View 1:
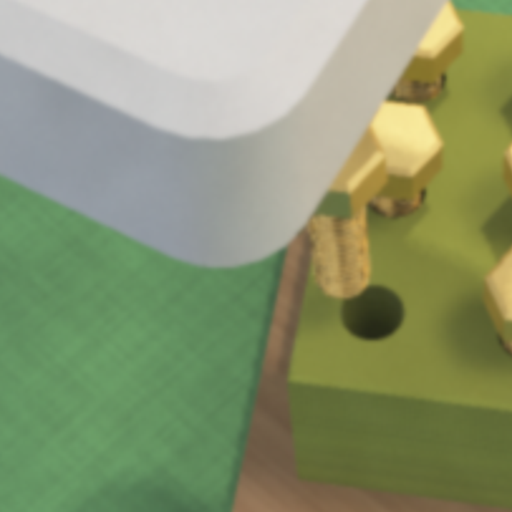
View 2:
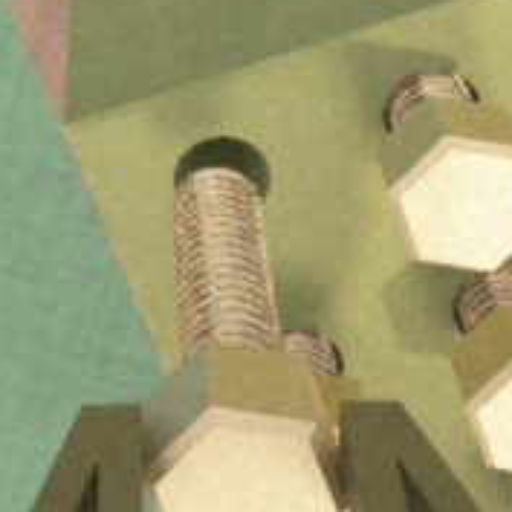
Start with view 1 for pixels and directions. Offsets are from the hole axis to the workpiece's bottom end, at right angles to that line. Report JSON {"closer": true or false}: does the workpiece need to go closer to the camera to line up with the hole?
{"closer": true}
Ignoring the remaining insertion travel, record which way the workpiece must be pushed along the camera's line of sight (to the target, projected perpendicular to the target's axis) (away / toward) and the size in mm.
Toward, 0.9 mm
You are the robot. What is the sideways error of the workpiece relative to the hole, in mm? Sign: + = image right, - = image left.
-4.1 mm
